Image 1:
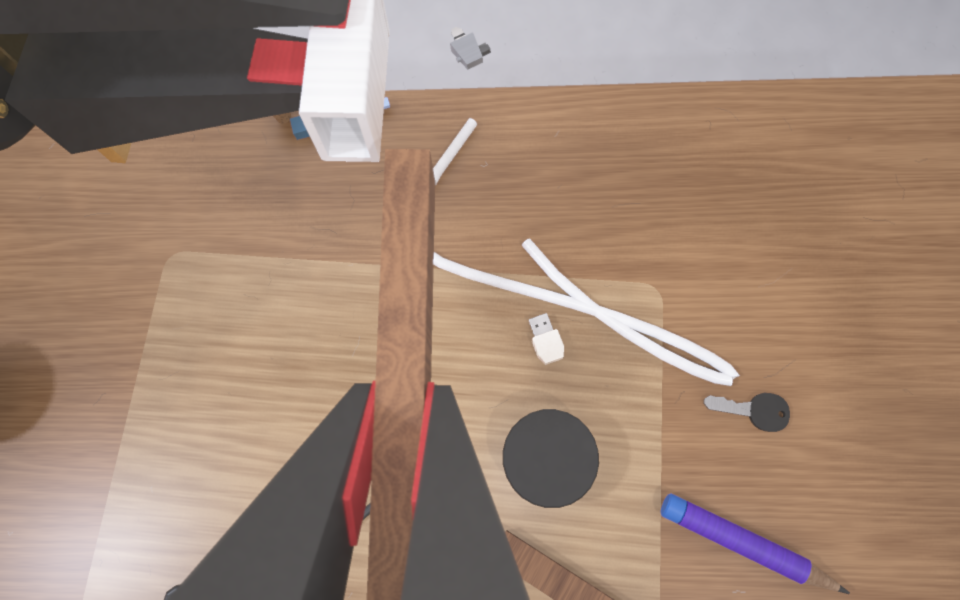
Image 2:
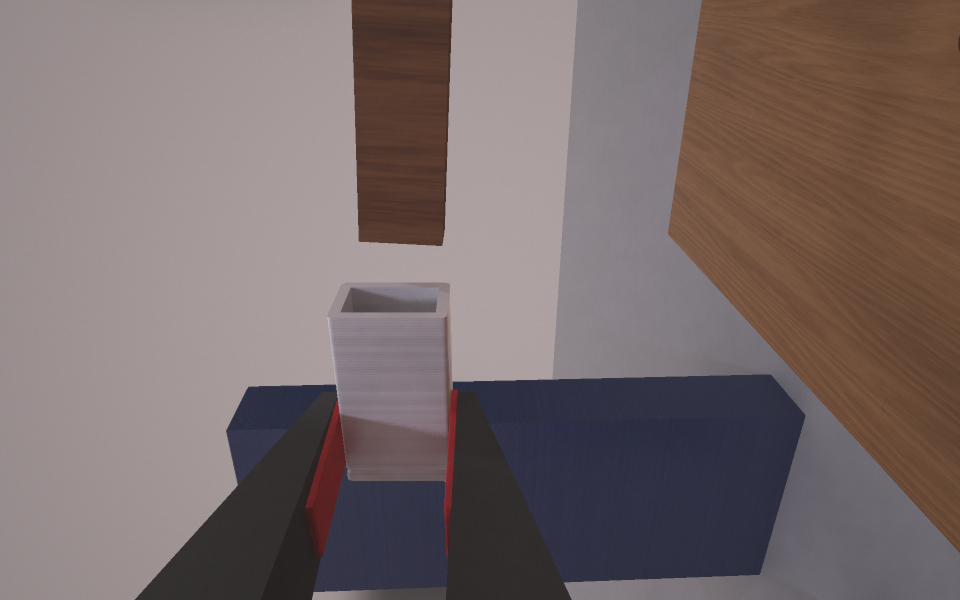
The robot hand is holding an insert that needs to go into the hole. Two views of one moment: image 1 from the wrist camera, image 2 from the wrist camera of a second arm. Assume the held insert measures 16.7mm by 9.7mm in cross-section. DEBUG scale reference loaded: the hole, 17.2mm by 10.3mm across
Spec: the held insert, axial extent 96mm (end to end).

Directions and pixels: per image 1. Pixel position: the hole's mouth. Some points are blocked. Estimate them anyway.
(341, 138)
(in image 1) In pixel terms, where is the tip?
(411, 166)
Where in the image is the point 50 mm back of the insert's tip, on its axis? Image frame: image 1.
(404, 384)
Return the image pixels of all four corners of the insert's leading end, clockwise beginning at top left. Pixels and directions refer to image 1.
(385, 149), (429, 149), (435, 181), (395, 181)
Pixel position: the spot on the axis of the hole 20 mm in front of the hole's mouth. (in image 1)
(334, 217)
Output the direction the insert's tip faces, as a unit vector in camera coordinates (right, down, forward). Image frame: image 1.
[0.00, -0.97, 0.23]
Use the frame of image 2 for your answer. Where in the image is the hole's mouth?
(391, 299)
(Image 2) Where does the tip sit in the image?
(403, 235)
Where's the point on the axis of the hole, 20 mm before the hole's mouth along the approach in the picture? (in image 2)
(384, 196)
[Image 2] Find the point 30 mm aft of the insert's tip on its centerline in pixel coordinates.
(403, 82)
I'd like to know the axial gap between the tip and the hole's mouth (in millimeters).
6.4 mm
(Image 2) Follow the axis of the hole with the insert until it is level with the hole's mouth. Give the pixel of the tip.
(404, 263)
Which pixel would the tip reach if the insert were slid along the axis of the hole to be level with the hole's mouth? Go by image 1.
(413, 141)
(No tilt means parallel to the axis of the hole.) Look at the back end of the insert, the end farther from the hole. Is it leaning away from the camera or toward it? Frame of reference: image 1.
Away
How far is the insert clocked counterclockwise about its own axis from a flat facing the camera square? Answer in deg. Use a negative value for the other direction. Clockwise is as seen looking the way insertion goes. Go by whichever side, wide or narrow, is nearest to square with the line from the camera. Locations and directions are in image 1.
+7.0
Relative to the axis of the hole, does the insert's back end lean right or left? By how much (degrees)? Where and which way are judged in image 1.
Right, 1.8 degrees
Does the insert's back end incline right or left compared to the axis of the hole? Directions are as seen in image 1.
Right
